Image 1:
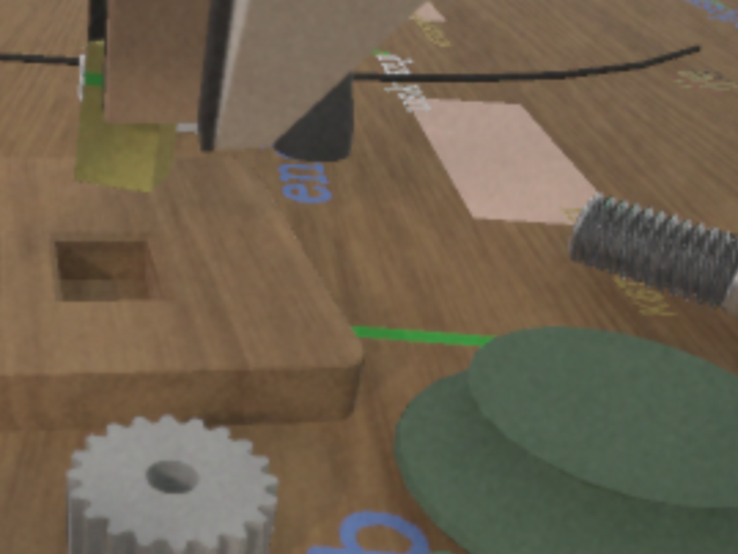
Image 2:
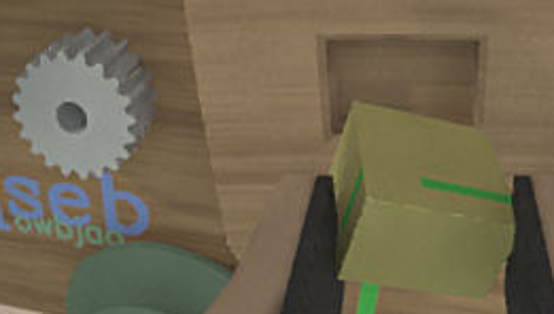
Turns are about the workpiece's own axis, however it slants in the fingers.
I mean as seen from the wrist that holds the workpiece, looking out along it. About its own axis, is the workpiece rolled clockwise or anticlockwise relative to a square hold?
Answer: Clockwise

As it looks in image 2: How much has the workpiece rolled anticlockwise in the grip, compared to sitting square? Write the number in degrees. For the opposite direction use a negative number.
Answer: -20.6

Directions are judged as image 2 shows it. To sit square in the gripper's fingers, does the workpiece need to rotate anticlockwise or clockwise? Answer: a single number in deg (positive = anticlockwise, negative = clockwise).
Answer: 20.6

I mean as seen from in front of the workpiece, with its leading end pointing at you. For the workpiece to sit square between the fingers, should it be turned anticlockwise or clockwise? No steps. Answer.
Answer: Clockwise

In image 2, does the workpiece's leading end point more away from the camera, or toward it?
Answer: Away
